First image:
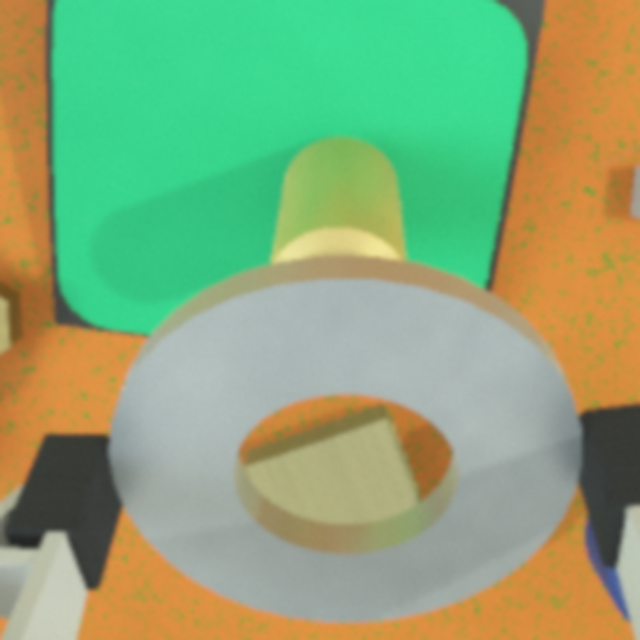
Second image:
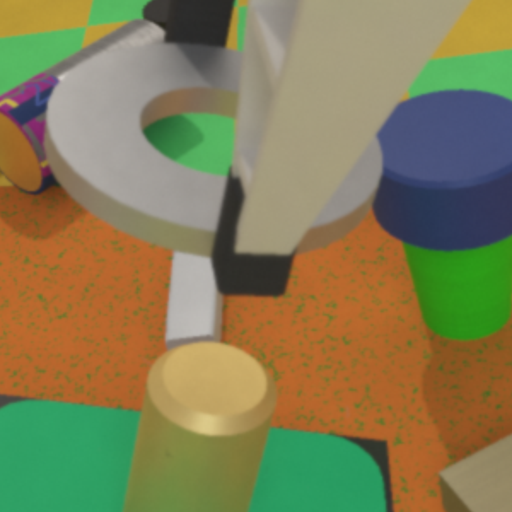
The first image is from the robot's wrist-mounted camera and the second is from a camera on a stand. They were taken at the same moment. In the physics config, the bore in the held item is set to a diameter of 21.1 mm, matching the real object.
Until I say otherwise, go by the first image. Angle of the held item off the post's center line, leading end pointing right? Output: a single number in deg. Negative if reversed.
0
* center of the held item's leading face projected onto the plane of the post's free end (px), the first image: (347, 256)
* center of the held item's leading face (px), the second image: (214, 156)
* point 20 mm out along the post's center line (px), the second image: (237, 276)
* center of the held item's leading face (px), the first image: (345, 451)
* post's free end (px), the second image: (215, 377)
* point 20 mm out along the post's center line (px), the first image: (336, 384)
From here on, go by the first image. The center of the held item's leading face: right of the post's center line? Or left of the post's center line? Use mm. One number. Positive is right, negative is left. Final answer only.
1.1
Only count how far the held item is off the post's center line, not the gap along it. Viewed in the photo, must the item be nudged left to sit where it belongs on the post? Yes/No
Yes
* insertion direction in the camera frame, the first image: [0.00, -0.34, 0.94]
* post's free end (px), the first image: (338, 297)
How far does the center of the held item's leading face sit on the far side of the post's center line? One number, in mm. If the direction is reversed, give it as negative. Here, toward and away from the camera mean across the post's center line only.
-6.5
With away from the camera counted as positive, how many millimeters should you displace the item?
6.5 mm
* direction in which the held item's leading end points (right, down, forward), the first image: [0.00, -0.34, 0.94]
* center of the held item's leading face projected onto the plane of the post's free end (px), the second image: (171, 369)
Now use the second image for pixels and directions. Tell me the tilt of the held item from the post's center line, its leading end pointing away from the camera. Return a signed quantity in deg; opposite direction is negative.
0
